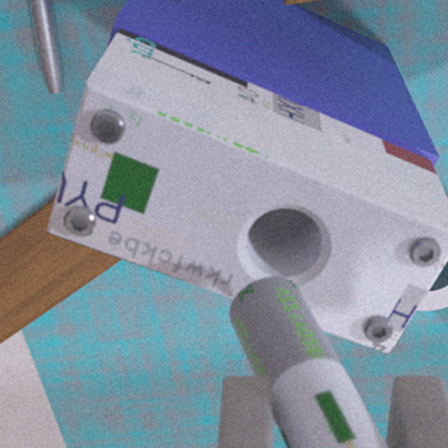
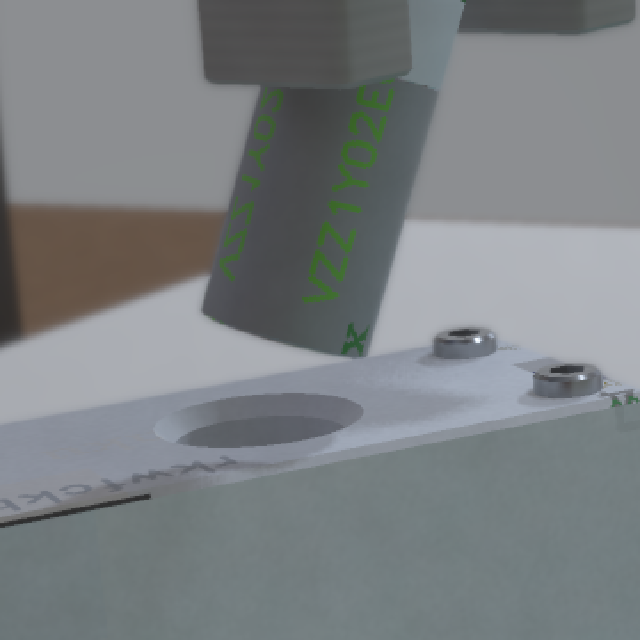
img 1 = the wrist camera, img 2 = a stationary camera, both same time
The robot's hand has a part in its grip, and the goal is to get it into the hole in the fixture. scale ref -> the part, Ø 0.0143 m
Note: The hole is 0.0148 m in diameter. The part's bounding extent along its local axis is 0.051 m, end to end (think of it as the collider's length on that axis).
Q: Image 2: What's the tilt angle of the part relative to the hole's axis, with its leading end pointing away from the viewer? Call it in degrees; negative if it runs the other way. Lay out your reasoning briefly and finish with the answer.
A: If it were straight, the part would be seen about 77° from end-on
It's seen about 85° from end-on
Its back end leans 85 - 77 = 8° away from the viewer, so its leading end points toward the viewer
Answer: -8
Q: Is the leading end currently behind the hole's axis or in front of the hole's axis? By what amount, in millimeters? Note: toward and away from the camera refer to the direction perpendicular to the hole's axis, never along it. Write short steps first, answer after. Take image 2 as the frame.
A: Image 2: leading end at [282, 337], hole at [258, 419]
Image 1: leading end at [264, 305], hole at [284, 247]
Let g be the gap along the axis, d the offset away from image 2's camera, and s the offset to the right in image 2
s ≈ 2.7 mm
In image 2 it looks 6.6 mm out along the axis: 0.97 g + 0.24 d = 6.6
In image 1 it looks -4.1 mm across the axis (right is positive): 0.74 d + 0.68 s = -4.1
Solving: g = 8.8 mm, d = -8.0 mm
Answer: 8.0 mm in front
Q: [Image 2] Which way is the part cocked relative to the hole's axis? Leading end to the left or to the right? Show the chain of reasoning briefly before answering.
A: Leading end at [282, 337]
10 mm back along its center line: [314, 219]
If it were straight, that would be at [272, 217]
The difference has a component of 42.0 px to the right
At about 12.29 px/mm, that's 42.0 / 12.29 = 3.4 mm
Its back end leans asin(3.4 / 10) = 20° that way, so its leading end points to the left
Answer: left
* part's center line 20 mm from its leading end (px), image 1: [301, 378]
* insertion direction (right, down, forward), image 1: [0.00, -0.61, 0.80]
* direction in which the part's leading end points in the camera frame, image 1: [-0.32, -0.69, 0.64]
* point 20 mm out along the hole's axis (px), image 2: [237, 189]
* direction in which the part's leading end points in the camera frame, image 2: [-0.26, 0.95, 0.15]
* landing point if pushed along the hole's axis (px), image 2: [291, 440]
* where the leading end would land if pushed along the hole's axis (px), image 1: [264, 282]
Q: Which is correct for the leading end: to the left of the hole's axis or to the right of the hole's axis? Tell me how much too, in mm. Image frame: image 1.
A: 3.9 mm left
